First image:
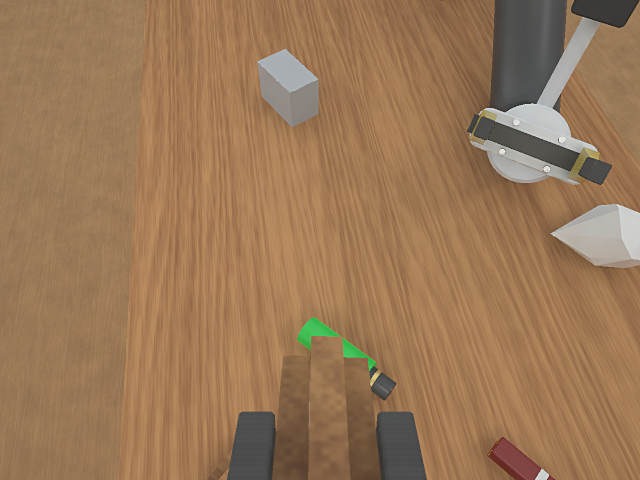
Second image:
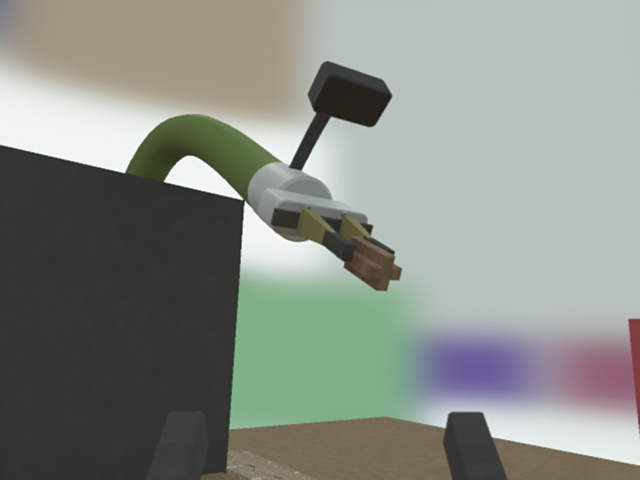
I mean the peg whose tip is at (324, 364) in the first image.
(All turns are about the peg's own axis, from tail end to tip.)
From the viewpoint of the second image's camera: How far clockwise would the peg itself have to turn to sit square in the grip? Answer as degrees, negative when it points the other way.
3
